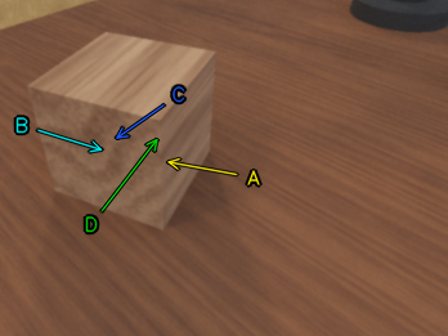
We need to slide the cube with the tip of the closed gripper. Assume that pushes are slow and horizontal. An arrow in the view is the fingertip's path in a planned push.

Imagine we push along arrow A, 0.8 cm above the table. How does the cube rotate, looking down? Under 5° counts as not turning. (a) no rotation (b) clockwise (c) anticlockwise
a
